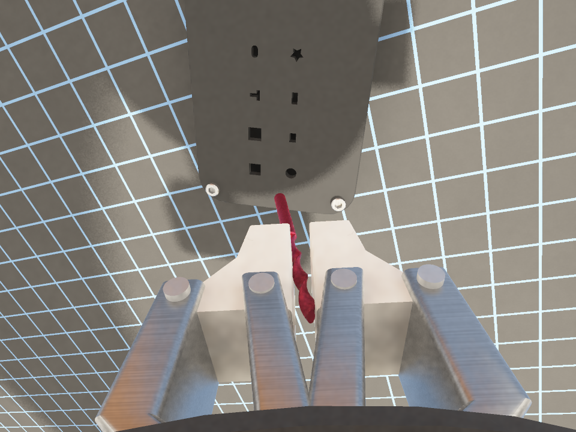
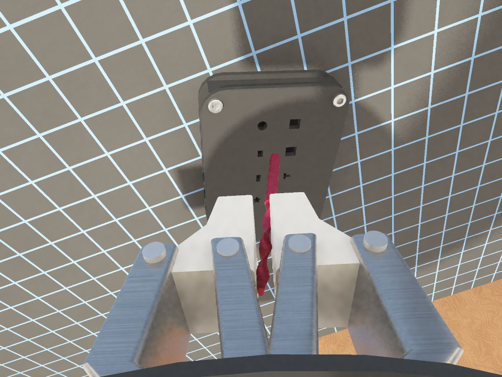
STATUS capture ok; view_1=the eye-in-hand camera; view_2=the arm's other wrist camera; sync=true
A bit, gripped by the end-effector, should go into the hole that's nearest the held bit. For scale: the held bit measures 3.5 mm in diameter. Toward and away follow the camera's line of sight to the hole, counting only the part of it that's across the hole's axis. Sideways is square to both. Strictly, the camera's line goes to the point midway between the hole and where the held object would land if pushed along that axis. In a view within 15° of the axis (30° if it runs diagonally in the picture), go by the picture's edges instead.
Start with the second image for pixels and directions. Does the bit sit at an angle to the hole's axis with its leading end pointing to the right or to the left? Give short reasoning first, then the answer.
Leading end at (275, 156)
50 mm back along its center line: (261, 283)
If it were straight, that would be at (324, 279)
The difference has a component of 59.6 px to the left
At about 4.19 px/mm, that's 59.6 / 4.19 = 14.2 mm
Its back end leans asin(14.2 / 50) = 16° that way, so its leading end points to the right
Final answer: Right
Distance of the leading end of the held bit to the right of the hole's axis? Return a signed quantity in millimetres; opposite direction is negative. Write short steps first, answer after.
Leading end at (275, 156), hole at (262, 125)
Gap along the axis ≈ 19.8 mm
Pushed straight in, it lands at (263, 127)
Its miss has a component of 0.5 px to the right
Scale that way ≈ 2.58 px/mm
Offset = 0.5 / 2.58 = 0.2 mm
Final answer: +0.2
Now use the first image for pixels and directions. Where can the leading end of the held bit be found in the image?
(279, 197)
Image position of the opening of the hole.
(290, 173)
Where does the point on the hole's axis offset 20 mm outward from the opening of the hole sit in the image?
(280, 199)
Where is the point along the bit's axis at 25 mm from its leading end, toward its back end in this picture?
(291, 241)
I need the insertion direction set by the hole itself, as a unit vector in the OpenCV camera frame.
[0.16, -0.50, 0.85]
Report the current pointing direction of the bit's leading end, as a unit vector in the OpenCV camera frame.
[-0.14, -0.49, 0.86]
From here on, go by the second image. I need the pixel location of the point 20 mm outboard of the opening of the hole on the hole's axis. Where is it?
(274, 155)
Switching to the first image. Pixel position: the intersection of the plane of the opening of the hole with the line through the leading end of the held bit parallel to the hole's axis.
(289, 172)
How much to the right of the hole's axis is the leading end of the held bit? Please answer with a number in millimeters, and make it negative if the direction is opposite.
-0.5
